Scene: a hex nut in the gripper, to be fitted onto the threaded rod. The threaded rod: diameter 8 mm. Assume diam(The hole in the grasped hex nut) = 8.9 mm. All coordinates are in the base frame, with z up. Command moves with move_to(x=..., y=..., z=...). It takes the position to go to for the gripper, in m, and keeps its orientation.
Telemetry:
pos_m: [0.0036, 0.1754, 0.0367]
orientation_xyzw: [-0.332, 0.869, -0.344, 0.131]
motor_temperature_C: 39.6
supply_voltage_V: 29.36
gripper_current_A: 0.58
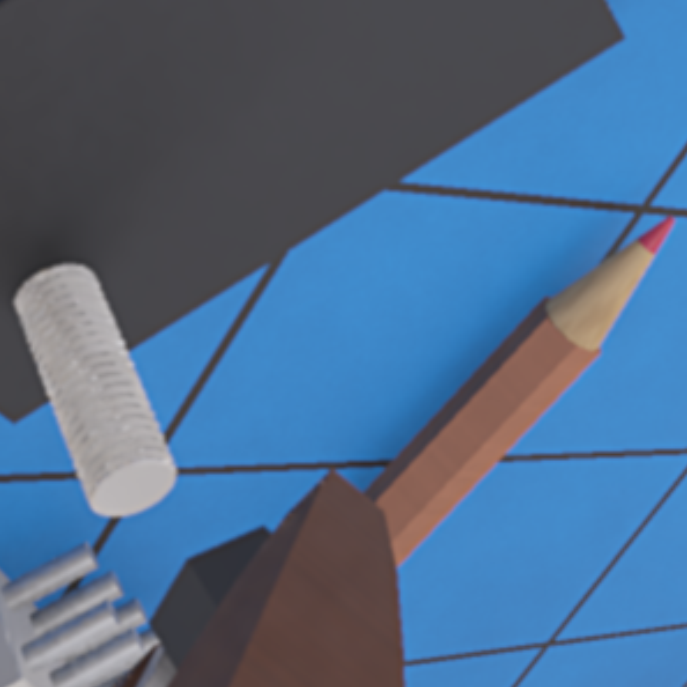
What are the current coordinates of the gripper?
[0.0036, 0.1754, 0.0367]
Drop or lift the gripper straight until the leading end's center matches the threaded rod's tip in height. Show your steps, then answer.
Now at [0.0036, 0.1754, 0.0367]
Move by [0.0000, 0.0000, -0.0084]
x: 0.0036 + 0.0000 = 0.0036
y: 0.1754 + 0.0000 = 0.1754
z: 0.0367 - 0.0084 = 0.0283
Answer: move_to(x=0.0036, y=0.1754, z=0.0283)
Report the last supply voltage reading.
29.36 V
